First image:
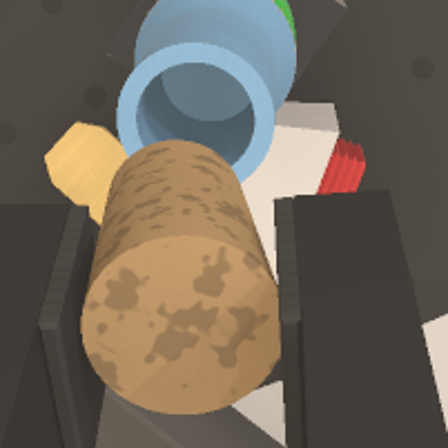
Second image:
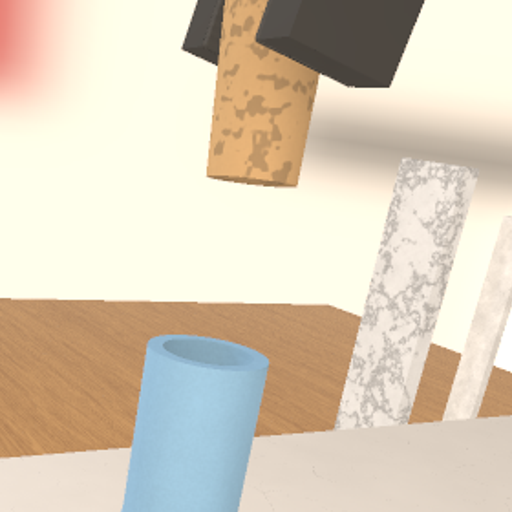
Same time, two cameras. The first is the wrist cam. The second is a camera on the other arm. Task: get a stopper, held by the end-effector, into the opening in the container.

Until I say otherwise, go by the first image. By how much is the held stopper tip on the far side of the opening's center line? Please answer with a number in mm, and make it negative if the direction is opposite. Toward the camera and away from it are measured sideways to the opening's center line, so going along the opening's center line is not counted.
3
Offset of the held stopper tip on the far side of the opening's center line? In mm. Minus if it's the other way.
3
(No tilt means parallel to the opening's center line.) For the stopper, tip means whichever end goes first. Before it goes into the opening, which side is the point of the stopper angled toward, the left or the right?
It's angled toward the left.
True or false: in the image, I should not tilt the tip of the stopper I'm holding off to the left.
True
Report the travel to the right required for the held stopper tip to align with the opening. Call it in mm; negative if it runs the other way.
-1
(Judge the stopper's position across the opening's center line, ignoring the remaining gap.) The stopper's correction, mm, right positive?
-1 mm
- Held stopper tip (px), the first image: [175, 204]
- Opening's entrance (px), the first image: [195, 120]
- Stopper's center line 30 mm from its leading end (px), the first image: [181, 294]
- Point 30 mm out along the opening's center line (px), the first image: [178, 172]
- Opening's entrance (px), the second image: [208, 351]
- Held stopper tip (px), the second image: [251, 181]
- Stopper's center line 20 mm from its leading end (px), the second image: [267, 75]
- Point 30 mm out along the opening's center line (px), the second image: [233, 210]
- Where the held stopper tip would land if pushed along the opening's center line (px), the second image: [219, 352]
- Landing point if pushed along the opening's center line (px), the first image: [196, 136]
